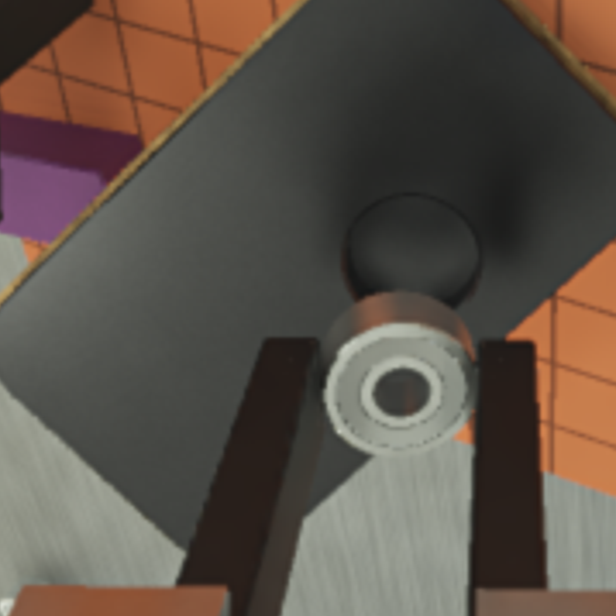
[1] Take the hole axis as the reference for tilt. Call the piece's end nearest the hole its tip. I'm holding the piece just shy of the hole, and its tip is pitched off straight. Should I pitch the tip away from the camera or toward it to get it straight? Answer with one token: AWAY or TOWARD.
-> AWAY
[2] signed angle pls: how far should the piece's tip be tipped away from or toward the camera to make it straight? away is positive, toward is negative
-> +9°
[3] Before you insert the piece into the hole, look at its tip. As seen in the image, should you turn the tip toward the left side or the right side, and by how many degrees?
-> The right side, 9 degrees
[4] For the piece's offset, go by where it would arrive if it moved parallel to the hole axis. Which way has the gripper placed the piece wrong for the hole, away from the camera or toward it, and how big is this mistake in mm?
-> Away from the camera, 2.6 mm.
